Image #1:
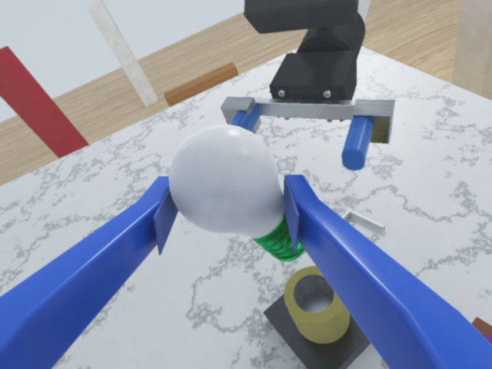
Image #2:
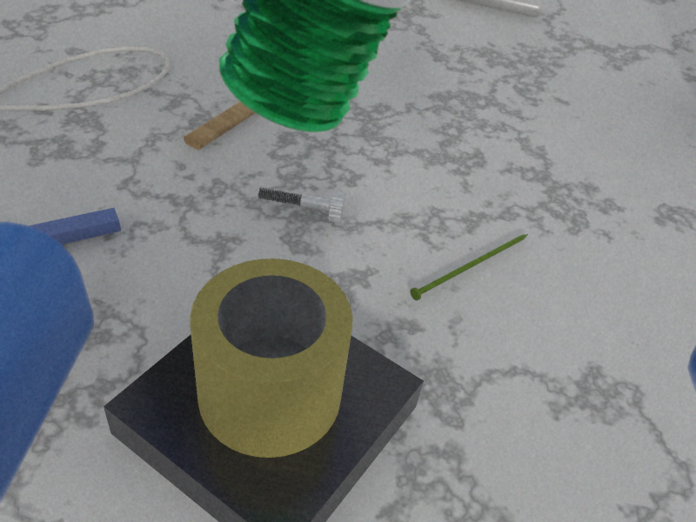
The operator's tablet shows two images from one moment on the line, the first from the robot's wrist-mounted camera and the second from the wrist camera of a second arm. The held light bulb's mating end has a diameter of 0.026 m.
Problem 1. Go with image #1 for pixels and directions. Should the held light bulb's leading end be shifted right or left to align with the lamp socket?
right

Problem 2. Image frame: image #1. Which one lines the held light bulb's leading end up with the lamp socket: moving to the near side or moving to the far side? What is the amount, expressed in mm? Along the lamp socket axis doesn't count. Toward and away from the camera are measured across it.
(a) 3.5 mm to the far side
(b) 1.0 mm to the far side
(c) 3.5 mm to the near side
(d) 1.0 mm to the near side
b

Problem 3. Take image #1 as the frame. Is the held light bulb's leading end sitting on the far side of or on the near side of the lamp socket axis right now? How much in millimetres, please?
1.0 mm to the near side

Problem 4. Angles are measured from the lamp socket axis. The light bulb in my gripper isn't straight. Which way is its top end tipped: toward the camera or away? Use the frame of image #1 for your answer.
Away from the camera.

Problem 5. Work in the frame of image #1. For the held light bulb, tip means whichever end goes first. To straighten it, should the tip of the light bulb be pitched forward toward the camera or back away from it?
The tip should be pitched back away from the camera.

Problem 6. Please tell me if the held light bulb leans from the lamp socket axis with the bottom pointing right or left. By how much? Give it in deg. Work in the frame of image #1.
19.6° right

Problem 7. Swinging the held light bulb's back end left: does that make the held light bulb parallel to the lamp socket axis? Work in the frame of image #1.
no
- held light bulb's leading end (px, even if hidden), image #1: [292, 241]
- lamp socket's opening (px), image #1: [313, 292]
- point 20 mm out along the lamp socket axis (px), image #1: [307, 278]
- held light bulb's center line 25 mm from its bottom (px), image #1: [264, 216]
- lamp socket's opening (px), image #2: [272, 314]
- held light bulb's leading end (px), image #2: [281, 93]
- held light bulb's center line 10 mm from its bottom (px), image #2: [301, 47]
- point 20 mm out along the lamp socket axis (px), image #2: [274, 258]
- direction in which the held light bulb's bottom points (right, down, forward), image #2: [-0.43, 0.69, 0.58]
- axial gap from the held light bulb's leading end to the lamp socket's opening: 63.1 mm
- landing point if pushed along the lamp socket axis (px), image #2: [274, 310]
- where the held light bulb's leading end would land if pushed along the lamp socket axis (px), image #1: [312, 294]
